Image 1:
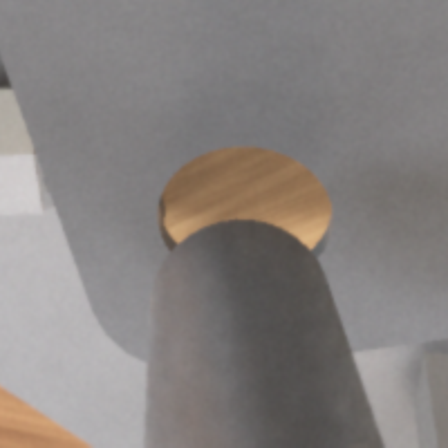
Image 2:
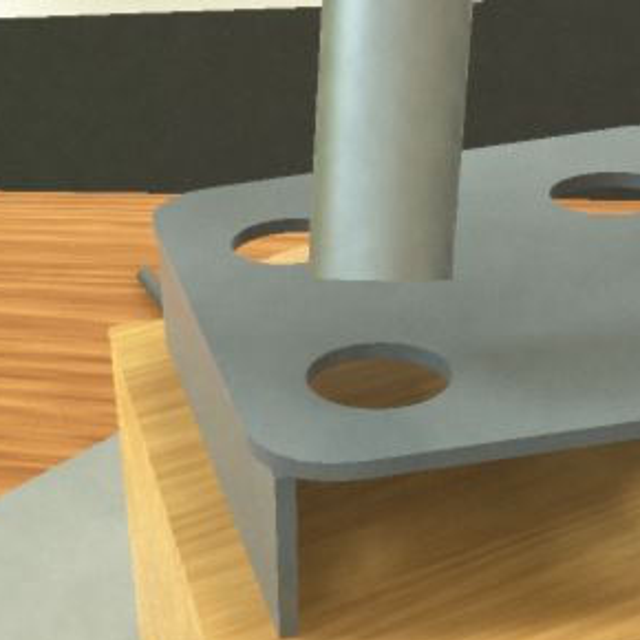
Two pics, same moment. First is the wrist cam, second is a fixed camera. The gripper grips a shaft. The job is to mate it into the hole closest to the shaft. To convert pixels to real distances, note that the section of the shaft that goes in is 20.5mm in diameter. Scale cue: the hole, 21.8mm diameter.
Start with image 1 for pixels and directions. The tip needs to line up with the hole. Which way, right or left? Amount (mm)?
right, 0.2 mm

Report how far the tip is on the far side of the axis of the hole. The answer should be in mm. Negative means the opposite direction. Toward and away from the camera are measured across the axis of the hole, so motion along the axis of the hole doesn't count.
-0.1

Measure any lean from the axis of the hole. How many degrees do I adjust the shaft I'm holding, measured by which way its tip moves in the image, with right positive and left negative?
4°

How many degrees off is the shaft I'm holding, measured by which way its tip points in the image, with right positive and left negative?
-4°

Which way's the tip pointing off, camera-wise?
Away from the camera.

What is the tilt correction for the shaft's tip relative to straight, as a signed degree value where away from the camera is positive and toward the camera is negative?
-22°

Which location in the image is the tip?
(240, 308)

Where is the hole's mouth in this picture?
(244, 219)

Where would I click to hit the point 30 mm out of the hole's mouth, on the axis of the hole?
(239, 406)

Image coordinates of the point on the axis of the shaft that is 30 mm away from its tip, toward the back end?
(258, 433)

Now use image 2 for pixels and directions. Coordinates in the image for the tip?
(378, 278)

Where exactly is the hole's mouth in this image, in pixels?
(378, 374)

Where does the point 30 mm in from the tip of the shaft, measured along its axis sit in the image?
(392, 62)

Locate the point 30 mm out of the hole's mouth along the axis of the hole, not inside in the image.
(381, 184)

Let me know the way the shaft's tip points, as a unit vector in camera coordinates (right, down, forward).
[-0.01, 0.97, 0.22]

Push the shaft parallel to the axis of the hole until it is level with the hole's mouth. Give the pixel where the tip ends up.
(376, 374)

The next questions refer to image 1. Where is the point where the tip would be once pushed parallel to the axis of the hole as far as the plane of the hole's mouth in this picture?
(243, 218)

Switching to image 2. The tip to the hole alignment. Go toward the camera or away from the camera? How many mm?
toward, 0.1 mm

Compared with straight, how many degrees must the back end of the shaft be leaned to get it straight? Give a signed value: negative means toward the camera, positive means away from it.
-22°

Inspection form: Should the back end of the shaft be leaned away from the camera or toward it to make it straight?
The back end should be leaned 22° toward the camera.
